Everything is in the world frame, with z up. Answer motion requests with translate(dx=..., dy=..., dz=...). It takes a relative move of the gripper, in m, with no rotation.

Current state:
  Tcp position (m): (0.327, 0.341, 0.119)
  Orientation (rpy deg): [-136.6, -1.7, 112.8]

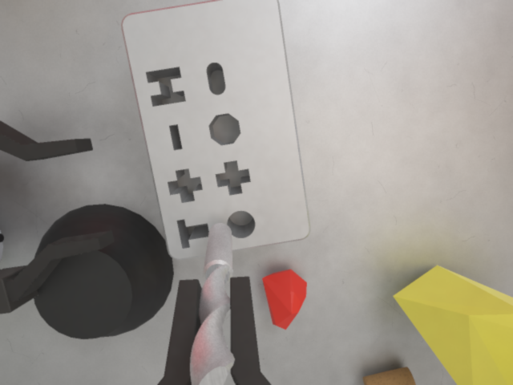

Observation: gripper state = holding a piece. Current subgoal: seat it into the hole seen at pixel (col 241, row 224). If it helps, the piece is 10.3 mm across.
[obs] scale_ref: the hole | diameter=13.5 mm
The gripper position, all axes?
(0.327, 0.341, 0.119)
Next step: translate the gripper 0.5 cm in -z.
translate(dx=0.000, dy=0.000, dz=-0.005)
